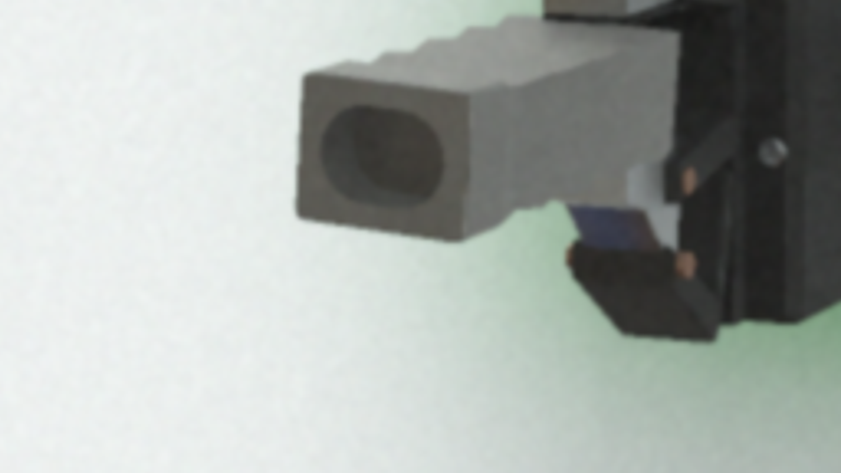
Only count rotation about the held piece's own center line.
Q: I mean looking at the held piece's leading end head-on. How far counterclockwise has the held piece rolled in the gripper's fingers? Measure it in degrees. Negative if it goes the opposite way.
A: -4
